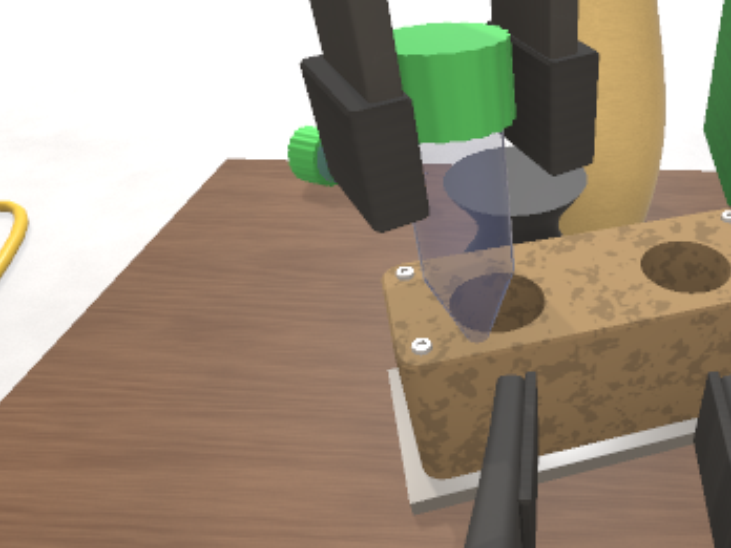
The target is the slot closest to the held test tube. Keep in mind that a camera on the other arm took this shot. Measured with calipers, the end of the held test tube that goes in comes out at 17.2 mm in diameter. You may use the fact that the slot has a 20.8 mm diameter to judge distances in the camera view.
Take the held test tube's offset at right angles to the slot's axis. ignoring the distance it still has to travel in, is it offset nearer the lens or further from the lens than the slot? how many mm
nearer the lens, 11.2 mm
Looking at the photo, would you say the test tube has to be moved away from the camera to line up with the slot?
Yes
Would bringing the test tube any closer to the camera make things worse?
Yes
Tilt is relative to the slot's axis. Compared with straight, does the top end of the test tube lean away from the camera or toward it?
away
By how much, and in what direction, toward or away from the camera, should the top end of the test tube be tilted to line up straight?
5.3° toward the camera
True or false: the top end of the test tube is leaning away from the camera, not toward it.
True
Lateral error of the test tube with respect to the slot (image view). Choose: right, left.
Left
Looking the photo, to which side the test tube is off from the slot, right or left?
Left
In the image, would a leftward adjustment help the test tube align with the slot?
No
